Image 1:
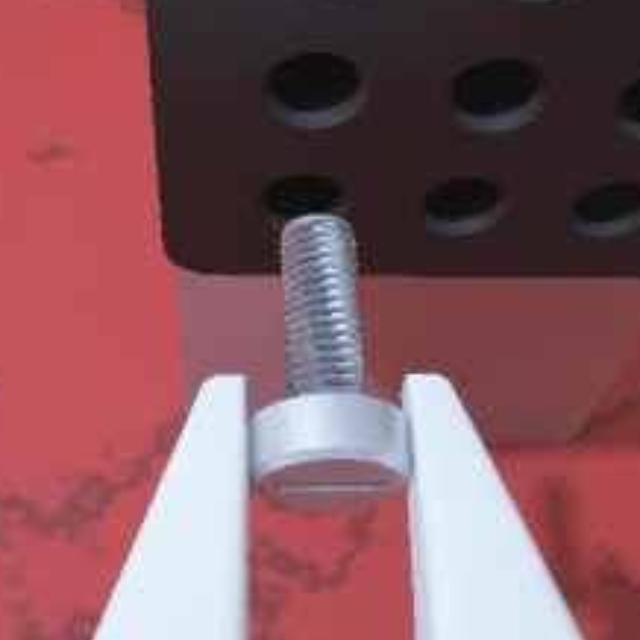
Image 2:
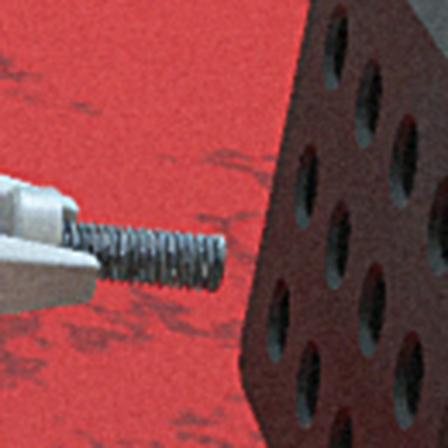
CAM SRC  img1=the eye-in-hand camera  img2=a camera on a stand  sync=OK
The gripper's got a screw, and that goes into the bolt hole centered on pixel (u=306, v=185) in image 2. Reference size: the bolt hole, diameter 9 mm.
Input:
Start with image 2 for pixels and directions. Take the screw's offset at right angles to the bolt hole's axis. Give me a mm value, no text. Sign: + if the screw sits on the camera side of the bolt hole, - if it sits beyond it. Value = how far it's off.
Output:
-3.7

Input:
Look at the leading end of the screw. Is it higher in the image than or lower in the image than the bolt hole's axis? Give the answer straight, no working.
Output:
Lower

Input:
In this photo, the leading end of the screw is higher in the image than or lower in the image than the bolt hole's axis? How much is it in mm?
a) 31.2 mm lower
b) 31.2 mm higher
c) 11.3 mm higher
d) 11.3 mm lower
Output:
d

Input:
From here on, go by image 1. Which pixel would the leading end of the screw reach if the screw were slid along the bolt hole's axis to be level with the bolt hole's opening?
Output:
x=313, y=165

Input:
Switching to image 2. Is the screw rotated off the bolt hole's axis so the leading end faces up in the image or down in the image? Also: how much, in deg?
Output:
0°

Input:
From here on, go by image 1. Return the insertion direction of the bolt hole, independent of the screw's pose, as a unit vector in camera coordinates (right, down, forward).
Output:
[0.00, -0.83, 0.56]

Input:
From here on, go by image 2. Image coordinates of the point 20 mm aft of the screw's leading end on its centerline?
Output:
x=67, y=249

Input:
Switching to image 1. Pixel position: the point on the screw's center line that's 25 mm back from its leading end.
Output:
x=328, y=454

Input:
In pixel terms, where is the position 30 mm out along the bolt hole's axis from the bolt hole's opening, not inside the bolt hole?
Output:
x=330, y=349

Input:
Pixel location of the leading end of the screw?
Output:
x=317, y=234

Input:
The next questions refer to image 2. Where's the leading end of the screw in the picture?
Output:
x=219, y=264

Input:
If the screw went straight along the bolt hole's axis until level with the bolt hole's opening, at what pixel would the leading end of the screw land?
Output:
x=289, y=271

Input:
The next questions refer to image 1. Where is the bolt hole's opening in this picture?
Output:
x=315, y=91

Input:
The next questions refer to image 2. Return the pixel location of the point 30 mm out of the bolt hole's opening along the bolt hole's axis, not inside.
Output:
x=78, y=161

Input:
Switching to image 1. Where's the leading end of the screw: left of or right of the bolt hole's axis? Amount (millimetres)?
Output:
Left, 0.7 mm
